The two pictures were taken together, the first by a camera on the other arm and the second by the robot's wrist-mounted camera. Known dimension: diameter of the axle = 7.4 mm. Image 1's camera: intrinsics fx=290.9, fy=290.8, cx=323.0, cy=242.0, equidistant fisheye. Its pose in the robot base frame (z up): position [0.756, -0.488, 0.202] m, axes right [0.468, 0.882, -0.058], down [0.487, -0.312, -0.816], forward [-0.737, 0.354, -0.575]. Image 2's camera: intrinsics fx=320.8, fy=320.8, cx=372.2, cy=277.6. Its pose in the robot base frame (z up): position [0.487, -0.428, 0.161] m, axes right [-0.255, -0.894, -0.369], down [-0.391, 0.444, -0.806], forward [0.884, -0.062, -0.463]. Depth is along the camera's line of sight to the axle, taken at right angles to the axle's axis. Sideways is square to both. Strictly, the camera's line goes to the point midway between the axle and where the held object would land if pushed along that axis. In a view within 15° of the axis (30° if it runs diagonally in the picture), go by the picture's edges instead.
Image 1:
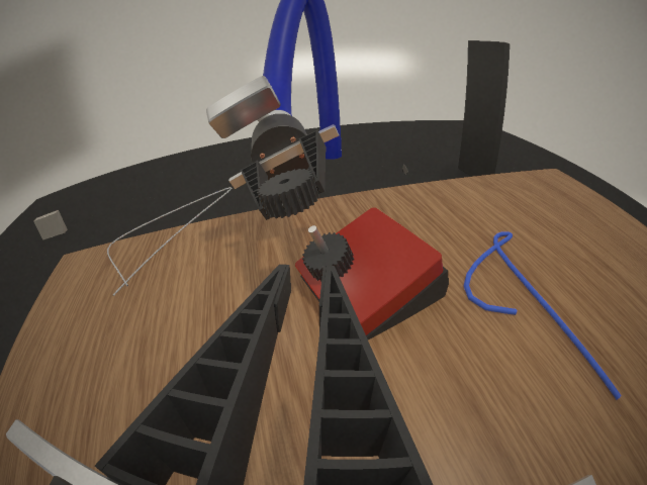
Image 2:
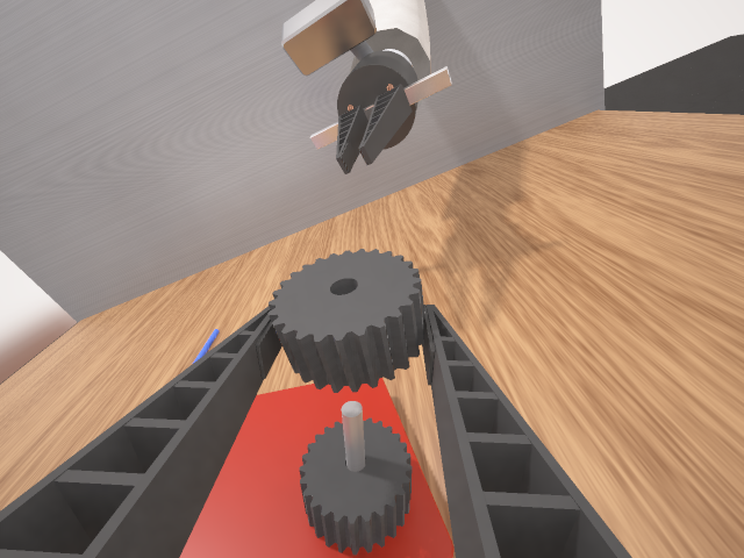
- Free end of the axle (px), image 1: (312, 229)
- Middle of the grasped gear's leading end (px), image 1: (292, 202)
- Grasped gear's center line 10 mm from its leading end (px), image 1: (288, 191)
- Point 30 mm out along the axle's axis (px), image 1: (296, 202)
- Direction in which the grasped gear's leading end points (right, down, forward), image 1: [0.27, 0.79, 0.55]
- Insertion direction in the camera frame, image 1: [0.36, 0.65, 0.66]
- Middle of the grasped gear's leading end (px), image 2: (356, 334)
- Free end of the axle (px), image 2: (351, 408)
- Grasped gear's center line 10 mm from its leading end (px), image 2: (350, 309)
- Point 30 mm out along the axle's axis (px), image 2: (346, 337)
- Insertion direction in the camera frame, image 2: [0.03, 0.91, 0.41]
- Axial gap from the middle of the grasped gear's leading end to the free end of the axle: 31.2 mm
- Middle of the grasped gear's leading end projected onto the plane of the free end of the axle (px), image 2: (361, 408)
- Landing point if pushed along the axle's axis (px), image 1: (308, 230)
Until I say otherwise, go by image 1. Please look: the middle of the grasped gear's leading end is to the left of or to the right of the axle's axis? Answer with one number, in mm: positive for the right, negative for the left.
-3.3
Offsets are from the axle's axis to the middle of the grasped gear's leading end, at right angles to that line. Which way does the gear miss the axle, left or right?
left
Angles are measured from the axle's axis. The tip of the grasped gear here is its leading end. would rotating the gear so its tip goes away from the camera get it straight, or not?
yes
